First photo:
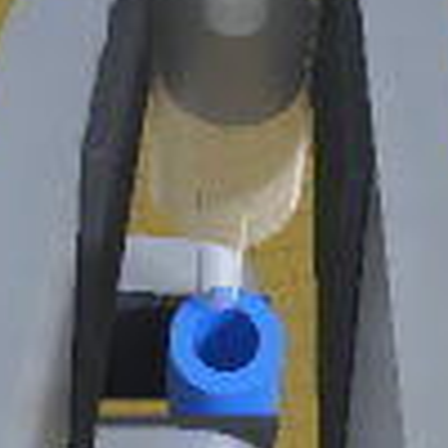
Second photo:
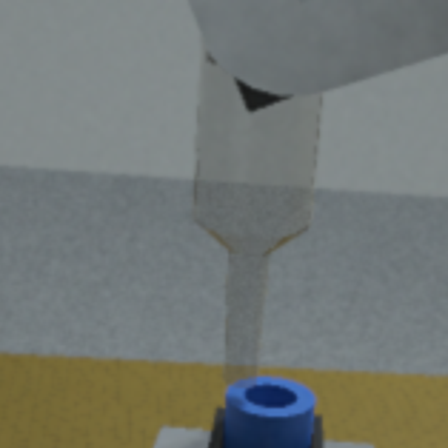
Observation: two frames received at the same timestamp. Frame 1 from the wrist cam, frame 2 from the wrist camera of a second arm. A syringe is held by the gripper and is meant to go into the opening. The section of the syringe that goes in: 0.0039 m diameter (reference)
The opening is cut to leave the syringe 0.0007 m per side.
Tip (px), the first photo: (217,291)
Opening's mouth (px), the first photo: (225,338)
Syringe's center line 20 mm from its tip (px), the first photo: (226,151)
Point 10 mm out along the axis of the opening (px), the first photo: (230,274)
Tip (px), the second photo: (240,381)
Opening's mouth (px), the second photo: (270,396)
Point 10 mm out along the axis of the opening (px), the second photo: (278,300)
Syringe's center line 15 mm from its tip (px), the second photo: (250,233)
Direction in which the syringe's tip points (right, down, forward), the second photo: [-0.06, 0.94, 0.34]
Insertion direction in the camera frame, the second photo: [-0.06, 0.94, 0.34]
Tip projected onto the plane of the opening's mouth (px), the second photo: (239,396)
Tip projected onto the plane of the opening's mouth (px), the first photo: (216,301)
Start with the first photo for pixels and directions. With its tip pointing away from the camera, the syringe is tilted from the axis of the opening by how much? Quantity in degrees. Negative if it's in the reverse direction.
0.0
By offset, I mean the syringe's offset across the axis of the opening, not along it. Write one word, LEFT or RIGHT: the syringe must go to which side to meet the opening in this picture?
RIGHT
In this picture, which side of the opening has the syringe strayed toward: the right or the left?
It has strayed toward the left.
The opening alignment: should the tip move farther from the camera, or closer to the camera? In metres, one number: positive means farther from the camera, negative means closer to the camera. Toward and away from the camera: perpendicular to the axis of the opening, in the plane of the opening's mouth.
-0.0030
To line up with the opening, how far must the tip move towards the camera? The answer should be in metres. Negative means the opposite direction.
0.0030
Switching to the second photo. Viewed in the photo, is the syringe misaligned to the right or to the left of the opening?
Left
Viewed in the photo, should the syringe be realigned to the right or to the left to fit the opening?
Right
